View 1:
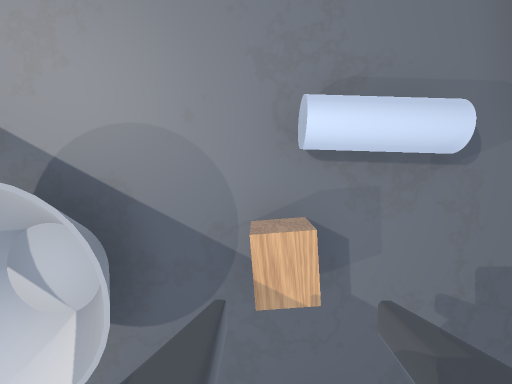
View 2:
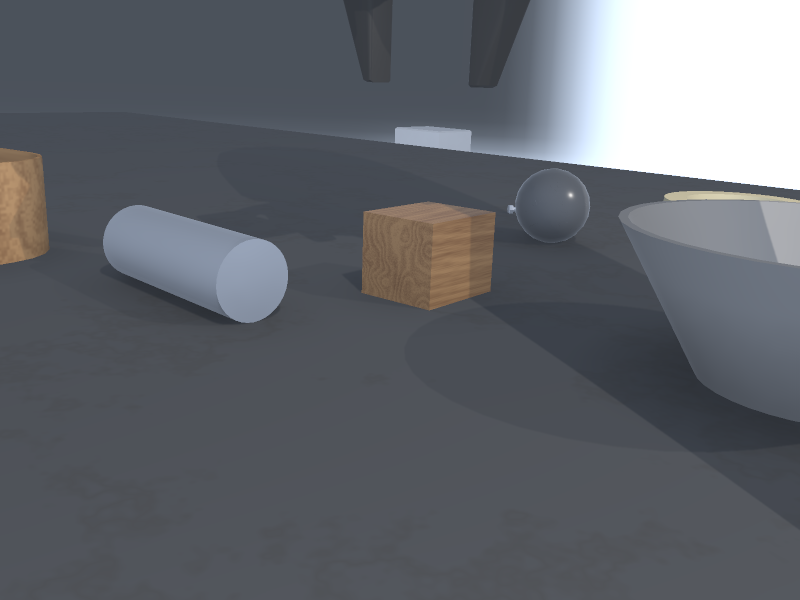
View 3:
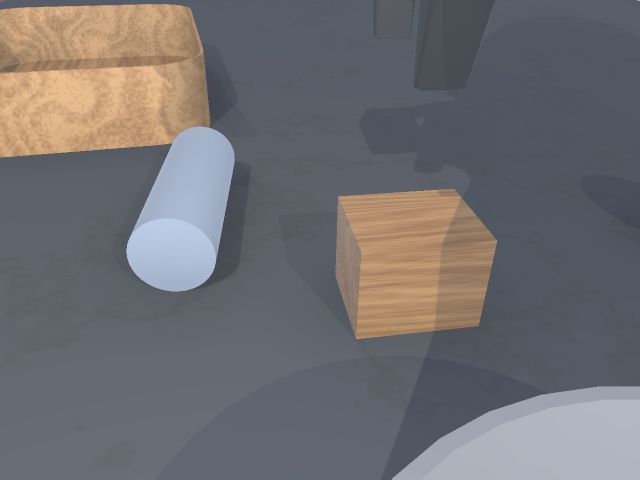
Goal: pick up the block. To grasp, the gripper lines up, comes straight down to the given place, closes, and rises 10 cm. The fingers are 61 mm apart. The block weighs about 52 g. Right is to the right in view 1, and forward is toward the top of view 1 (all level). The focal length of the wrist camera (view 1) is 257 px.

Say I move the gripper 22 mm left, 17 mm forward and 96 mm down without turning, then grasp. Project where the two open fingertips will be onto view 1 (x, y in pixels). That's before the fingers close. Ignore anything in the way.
(213, 222) and (292, 222)

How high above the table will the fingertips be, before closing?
4 mm

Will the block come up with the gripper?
No
